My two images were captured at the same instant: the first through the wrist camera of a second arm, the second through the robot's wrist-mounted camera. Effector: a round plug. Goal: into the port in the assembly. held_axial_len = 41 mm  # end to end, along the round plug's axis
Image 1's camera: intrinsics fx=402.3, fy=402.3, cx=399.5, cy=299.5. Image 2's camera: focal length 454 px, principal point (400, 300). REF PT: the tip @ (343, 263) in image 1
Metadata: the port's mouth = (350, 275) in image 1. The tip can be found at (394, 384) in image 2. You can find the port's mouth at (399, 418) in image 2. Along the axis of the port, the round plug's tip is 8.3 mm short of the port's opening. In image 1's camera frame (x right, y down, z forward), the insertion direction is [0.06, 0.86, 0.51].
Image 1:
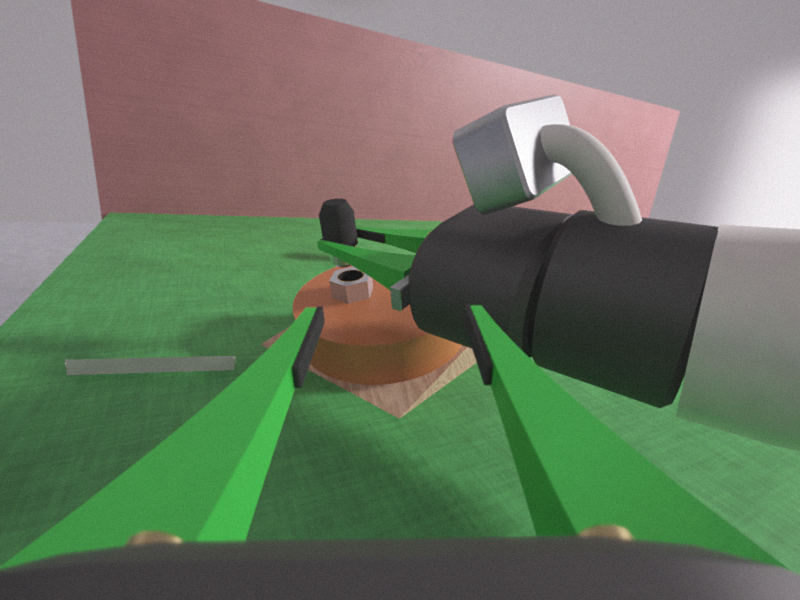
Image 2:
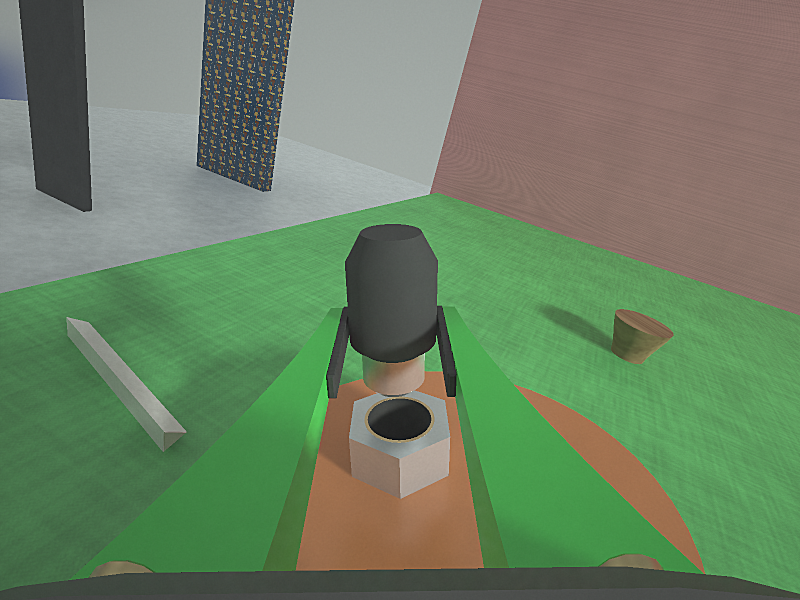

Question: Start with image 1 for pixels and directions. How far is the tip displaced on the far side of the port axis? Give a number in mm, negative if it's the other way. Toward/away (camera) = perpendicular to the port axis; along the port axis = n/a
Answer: 1.6
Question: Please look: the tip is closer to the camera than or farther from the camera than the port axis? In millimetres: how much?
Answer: Farther, 1.6 mm
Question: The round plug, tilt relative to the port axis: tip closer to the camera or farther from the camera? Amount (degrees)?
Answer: Closer, 0.7°
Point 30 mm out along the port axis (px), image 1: (345, 232)
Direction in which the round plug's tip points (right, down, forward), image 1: [0.07, 0.86, 0.50]
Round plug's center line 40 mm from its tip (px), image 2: (391, 237)
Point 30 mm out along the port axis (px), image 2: (397, 317)
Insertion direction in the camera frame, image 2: [0.01, 0.91, 0.42]
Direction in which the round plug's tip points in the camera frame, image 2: [0.01, 0.91, 0.41]
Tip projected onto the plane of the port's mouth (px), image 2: (394, 409)
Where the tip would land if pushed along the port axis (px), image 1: (345, 275)
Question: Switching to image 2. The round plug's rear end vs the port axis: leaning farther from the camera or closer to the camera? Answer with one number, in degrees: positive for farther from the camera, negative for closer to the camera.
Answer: 0.8
